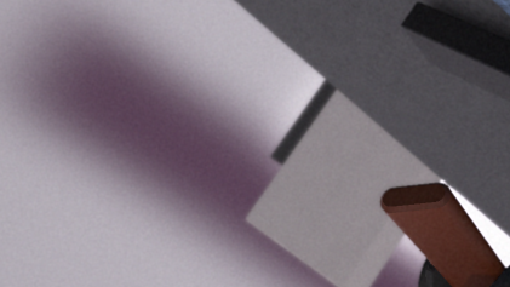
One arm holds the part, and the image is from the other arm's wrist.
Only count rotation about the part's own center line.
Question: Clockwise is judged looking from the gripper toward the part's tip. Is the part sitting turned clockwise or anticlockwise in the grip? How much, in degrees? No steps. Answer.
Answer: clockwise, 28°
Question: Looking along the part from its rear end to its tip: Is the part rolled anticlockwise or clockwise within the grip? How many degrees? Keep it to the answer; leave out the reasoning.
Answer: clockwise, 28°
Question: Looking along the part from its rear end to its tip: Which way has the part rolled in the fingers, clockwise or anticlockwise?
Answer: clockwise
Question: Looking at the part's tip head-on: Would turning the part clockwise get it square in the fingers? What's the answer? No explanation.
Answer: yes
